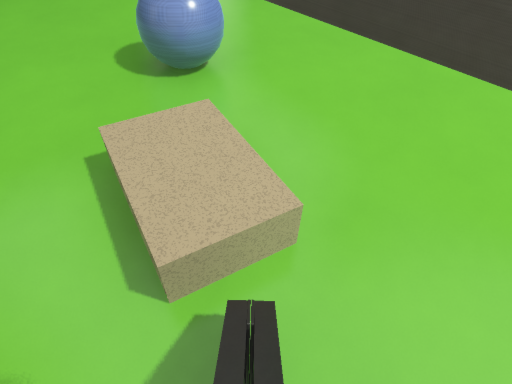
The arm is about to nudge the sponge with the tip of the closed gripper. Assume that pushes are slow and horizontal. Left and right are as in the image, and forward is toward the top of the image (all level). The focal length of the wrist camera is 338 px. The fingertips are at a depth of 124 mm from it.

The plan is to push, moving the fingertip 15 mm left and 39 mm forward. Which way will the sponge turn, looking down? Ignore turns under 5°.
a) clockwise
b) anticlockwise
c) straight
c

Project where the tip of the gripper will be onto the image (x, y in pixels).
(218, 240)

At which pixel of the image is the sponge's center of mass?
(192, 182)

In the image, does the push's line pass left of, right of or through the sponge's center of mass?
Through it

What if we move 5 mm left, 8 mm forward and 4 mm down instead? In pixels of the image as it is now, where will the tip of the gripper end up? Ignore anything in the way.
(238, 310)

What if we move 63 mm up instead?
(253, 215)

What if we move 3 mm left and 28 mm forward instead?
(243, 260)
